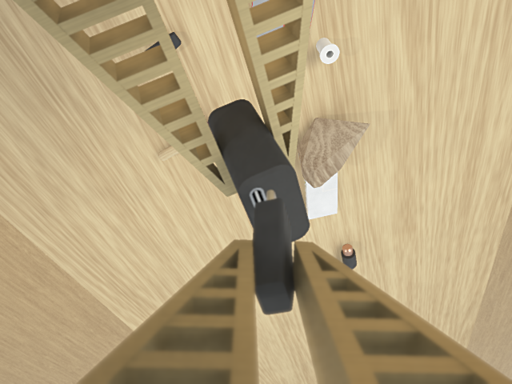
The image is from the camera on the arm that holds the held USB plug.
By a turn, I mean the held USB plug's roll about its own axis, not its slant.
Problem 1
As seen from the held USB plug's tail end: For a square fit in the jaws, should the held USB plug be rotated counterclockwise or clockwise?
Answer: Clockwise

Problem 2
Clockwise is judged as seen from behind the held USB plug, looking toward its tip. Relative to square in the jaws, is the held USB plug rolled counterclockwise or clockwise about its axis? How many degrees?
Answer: 18.3 degrees counterclockwise
